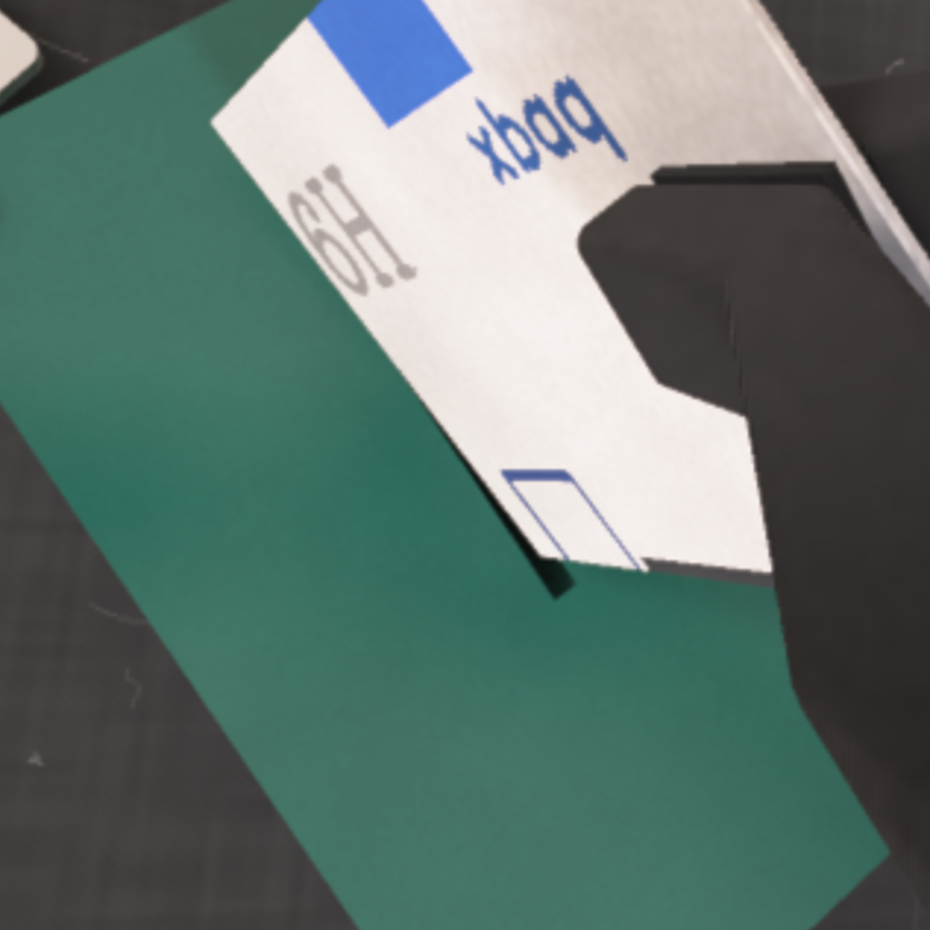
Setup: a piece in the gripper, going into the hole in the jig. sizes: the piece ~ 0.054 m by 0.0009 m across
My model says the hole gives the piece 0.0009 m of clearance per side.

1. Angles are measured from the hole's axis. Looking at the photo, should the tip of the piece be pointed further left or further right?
It should be pointed further right.
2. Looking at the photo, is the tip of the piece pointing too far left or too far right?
It's pointing too far left.
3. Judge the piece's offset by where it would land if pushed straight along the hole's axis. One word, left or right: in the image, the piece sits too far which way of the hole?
left
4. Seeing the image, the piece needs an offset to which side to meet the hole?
The right
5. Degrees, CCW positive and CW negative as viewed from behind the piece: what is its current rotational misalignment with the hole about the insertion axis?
5°
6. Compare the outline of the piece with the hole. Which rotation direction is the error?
Counterclockwise
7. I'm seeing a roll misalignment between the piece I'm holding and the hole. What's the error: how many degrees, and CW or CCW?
5° CCW
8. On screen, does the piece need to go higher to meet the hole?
No
